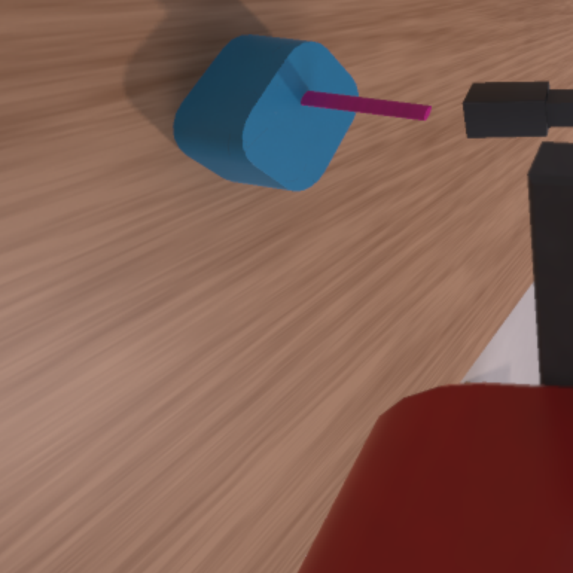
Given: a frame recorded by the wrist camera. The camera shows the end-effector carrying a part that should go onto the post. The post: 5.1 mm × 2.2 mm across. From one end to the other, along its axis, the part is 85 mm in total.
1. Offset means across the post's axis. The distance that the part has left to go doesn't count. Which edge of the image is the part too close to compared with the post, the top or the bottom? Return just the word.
top

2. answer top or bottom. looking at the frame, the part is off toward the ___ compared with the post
top

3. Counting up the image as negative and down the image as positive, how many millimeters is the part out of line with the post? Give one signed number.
-2 mm

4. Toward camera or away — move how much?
7 mm toward the camera.

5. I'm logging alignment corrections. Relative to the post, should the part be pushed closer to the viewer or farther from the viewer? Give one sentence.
It should be pushed closer to the viewer.

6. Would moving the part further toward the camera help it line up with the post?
Yes

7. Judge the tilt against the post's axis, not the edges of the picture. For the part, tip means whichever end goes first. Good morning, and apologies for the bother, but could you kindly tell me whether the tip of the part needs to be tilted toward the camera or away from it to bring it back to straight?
Away

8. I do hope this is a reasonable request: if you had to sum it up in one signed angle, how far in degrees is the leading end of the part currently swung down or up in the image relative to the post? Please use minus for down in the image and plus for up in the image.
-8.5°

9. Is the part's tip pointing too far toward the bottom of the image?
Yes
